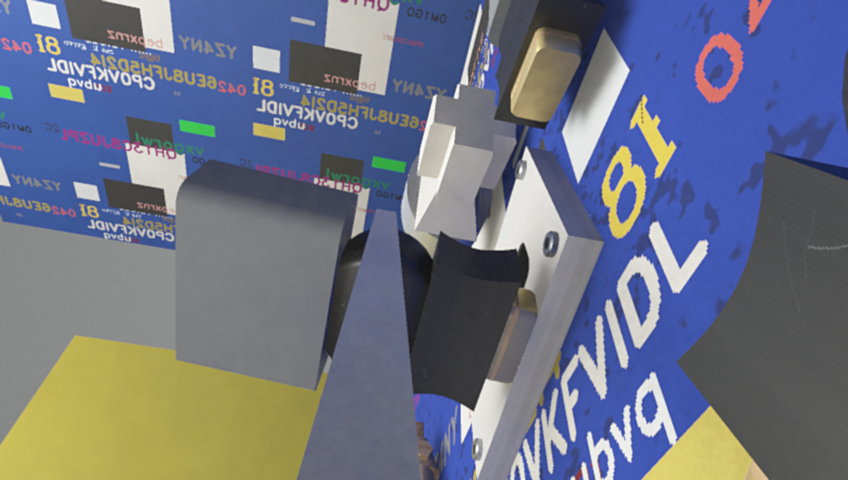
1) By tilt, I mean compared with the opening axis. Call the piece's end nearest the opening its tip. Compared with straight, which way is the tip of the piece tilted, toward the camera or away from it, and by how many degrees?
Toward the camera, 3°

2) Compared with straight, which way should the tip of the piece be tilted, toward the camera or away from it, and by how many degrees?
Away from the camera, 3°

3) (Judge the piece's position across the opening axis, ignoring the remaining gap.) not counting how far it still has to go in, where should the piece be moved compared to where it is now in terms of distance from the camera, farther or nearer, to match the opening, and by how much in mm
farther, 17 mm

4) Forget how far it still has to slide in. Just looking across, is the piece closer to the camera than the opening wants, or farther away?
closer

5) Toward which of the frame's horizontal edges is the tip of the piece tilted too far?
Toward the bottom edge

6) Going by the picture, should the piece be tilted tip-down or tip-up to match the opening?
tip-up

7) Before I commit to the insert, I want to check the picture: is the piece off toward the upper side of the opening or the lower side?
It's off toward the lower side in the picture.

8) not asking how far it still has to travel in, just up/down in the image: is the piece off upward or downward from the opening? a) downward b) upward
a

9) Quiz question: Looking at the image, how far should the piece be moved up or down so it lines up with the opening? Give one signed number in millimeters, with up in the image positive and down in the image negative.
+11 mm
